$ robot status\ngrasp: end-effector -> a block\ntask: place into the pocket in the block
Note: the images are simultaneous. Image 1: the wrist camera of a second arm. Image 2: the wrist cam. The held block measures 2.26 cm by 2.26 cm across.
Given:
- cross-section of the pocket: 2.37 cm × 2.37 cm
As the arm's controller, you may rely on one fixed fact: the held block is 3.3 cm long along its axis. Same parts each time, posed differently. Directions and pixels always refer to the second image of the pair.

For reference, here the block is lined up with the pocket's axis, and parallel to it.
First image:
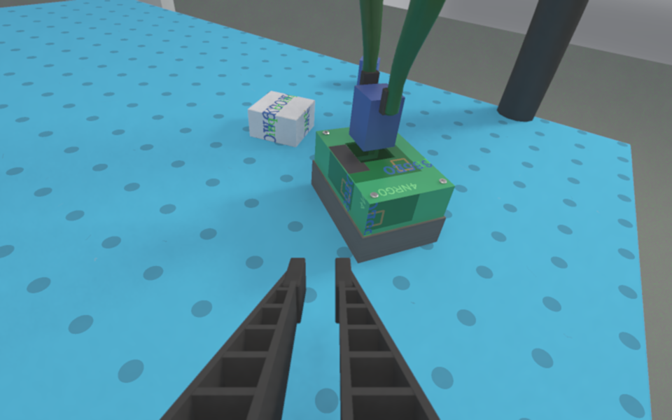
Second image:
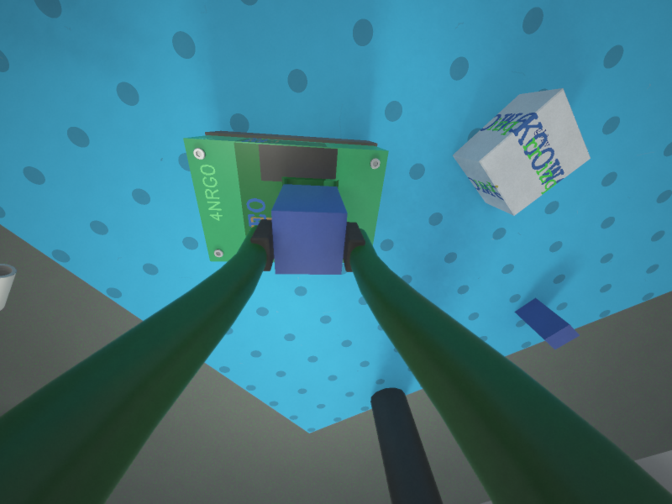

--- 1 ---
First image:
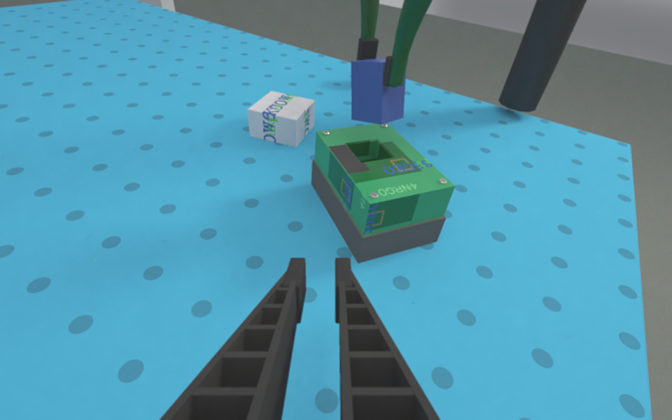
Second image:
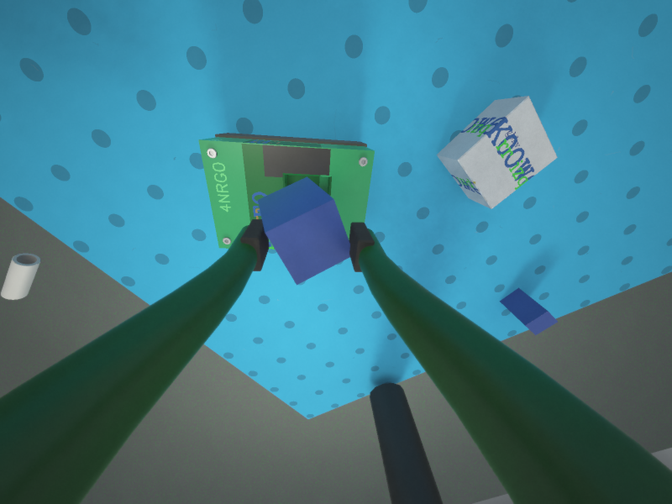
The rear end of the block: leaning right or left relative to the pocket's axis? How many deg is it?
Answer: right, 15°

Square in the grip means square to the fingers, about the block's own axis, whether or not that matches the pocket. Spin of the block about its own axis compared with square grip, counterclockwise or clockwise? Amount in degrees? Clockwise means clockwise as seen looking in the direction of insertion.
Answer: counterclockwise, 24°
